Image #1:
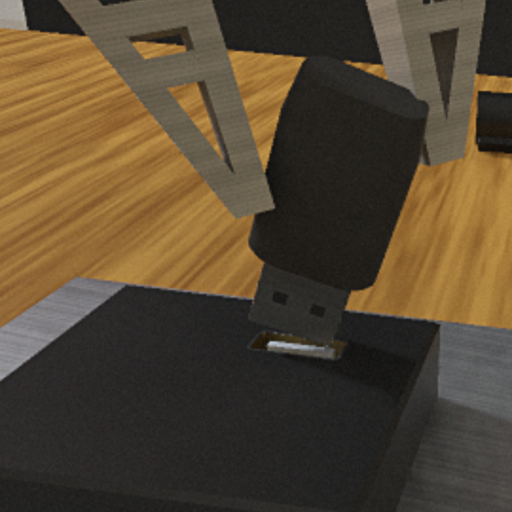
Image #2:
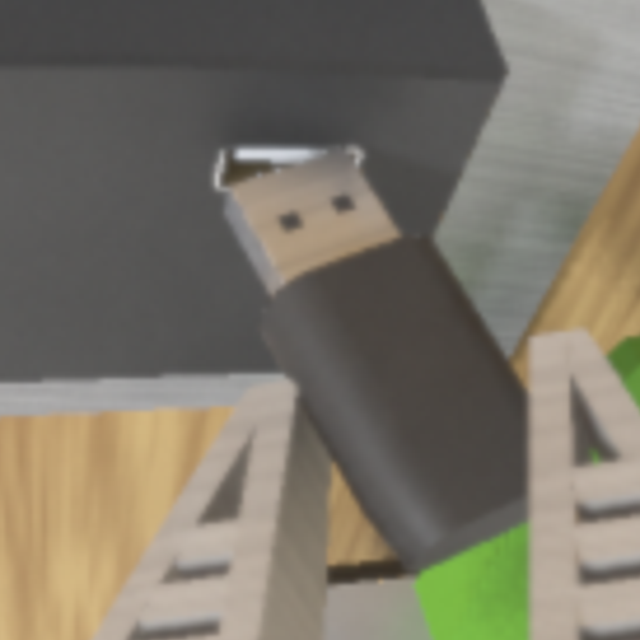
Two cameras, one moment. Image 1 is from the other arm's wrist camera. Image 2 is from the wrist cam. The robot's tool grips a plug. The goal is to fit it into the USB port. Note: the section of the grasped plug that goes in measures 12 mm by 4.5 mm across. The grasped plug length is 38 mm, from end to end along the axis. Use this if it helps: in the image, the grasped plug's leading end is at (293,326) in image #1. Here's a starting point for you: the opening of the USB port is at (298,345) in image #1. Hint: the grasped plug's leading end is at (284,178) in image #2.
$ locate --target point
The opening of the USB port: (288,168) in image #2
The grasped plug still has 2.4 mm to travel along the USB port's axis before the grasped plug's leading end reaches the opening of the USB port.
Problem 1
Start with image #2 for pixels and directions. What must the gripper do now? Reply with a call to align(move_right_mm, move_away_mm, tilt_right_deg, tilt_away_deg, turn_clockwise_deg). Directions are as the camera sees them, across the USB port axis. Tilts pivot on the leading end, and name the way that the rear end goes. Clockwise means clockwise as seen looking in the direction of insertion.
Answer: align(0.5, 1.3, -15, -12, 7)
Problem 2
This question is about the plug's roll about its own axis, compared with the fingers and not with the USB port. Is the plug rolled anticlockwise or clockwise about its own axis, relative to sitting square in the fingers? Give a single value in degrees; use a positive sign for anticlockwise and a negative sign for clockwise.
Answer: -31
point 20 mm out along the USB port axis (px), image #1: (290,212)
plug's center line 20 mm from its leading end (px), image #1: (329,210)
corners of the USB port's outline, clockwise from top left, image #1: (262,331), (346,342), (336,359), (248,348)
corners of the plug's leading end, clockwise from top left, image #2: (227,184), (346,145), (337,173), (222,213)
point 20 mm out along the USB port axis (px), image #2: (328,339)
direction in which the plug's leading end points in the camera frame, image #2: [-0.49, -0.84, 0.22]
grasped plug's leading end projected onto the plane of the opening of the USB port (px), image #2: (280,160)
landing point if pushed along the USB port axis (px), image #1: (294,340)
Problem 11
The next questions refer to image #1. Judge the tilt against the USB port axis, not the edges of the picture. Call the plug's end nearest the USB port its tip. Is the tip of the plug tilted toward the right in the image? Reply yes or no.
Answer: no
